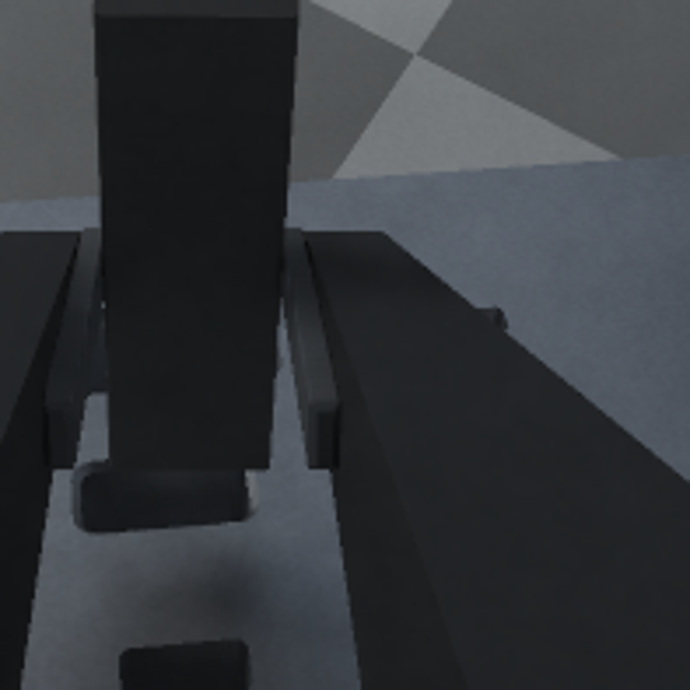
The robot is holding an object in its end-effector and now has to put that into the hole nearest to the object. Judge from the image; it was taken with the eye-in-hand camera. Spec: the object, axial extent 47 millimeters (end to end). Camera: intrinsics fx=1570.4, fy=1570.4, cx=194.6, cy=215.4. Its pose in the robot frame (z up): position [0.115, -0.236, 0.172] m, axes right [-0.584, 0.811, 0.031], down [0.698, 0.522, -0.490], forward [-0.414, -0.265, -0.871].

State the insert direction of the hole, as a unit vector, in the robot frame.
[0.28, 0.25, -0.93]

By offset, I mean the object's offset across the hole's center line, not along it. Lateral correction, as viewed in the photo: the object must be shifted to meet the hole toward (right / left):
Left

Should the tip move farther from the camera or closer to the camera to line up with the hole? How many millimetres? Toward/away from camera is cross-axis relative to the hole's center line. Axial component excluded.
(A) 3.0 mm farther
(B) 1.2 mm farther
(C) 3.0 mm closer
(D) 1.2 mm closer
A

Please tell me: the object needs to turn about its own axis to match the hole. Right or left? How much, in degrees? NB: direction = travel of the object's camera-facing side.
6 degrees right

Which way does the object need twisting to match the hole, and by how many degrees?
Counterclockwise, 6°

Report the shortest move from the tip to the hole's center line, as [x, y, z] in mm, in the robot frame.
[-0.8, -3.6, -1.2]

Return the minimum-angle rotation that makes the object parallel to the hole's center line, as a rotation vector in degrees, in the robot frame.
[2, 0, 0]

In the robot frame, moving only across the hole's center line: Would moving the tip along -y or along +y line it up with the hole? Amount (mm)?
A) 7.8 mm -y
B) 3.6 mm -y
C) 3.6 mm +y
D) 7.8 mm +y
B
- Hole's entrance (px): [164, 491]
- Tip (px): [189, 446]
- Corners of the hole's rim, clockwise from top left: [78, 468], [243, 454], [253, 514], [82, 529]
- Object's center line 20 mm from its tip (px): [192, 278]
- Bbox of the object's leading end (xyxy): [108, 420, 270, 471]
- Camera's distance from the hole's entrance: 14.9 cm
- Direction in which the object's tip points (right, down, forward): [-0.01, 0.76, 0.65]

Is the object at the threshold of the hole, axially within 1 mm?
No
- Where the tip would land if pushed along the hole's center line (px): [190, 515]
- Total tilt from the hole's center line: 2 degrees
